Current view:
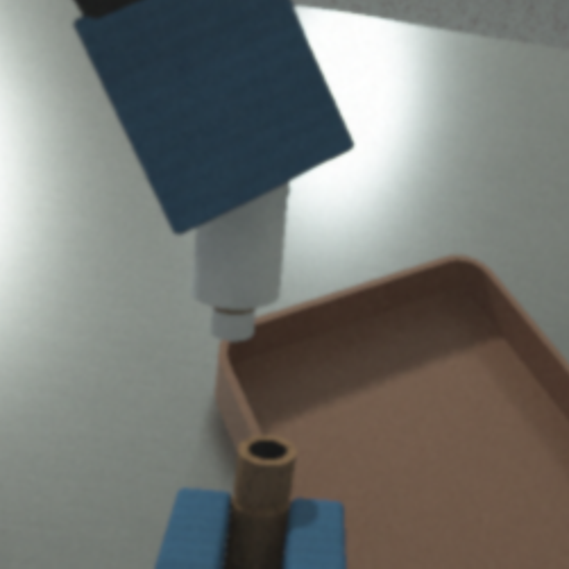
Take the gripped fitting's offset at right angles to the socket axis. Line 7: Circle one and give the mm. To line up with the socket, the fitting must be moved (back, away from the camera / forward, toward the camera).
Back, away from the camera, 13.8 mm

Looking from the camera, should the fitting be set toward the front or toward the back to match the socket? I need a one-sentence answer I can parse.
It should be set toward the back.

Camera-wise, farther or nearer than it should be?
Nearer

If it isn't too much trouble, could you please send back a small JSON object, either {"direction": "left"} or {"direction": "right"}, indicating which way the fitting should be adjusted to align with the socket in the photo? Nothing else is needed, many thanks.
{"direction": "right"}

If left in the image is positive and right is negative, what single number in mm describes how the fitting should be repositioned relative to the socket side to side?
-7.2 mm

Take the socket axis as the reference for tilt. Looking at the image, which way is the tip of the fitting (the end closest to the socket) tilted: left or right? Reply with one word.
right
